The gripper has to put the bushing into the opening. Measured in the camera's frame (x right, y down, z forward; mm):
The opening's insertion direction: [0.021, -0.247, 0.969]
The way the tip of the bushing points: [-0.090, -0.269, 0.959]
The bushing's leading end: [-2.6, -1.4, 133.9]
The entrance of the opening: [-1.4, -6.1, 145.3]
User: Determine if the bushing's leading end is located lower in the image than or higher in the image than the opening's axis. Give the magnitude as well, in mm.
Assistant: lower, 2 mm
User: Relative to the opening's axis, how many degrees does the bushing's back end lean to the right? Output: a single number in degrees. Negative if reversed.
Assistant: +6.4
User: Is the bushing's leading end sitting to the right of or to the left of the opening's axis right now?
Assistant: left
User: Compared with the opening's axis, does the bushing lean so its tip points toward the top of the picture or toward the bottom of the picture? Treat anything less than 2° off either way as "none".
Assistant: none
